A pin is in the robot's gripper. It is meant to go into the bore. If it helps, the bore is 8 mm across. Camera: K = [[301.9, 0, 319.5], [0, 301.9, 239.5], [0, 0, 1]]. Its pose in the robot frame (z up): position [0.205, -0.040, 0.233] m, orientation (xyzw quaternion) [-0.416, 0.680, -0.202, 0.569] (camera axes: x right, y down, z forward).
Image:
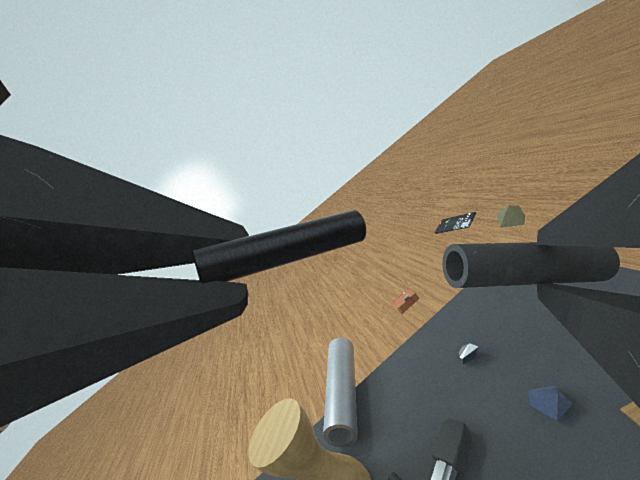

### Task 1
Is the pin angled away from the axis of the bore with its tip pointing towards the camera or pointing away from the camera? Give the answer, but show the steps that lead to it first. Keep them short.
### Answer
If it were straight, the pin would be seen about 74° from end-on
It's seen about 60° from end-on
Its rear end leans 74 - 60 = 14° towards the camera, so its tip points away from the camera
Answer: Away
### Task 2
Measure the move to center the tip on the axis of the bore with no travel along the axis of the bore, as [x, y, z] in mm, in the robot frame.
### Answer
[9.1, 9.9, -10.2]
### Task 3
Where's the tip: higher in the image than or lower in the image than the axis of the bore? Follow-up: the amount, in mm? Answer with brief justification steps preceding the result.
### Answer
Tip at [358, 225], bore at [454, 265]
Gap along the axis ≈ 29.4 mm
Pushed straight in, it lands at [489, 223]
Its miss has a component of 40.9 px up in the image
Scale that way ≈ 4.19 px/mm
Offset = 40.9 / 4.19 = 9.8 mm
Answer: Higher, 9.8 mm
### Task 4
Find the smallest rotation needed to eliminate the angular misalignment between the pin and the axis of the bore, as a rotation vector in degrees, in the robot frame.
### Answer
[8, 12, -13]
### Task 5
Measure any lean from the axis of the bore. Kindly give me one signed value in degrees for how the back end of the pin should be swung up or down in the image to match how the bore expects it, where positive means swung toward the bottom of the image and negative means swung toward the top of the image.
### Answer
-14°
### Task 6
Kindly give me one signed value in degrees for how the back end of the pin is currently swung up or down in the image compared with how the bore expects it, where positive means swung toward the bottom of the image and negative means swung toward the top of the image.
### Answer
+14°
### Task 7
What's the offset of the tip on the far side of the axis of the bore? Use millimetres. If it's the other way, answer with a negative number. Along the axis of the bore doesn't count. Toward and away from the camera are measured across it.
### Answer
-13.8
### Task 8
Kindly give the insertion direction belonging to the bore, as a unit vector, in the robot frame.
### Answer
[0.14, -0.77, -0.62]
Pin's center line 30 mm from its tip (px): [204, 267]
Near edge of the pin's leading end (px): [366, 223]
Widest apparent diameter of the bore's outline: 31 px
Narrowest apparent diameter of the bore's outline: 18 px
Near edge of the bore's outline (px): [463, 266]
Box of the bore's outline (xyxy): [445, 250, 463, 281]
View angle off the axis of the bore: 58°
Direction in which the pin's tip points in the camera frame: [0.89, -0.25, 0.38]
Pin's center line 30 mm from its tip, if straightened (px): [203, 227]
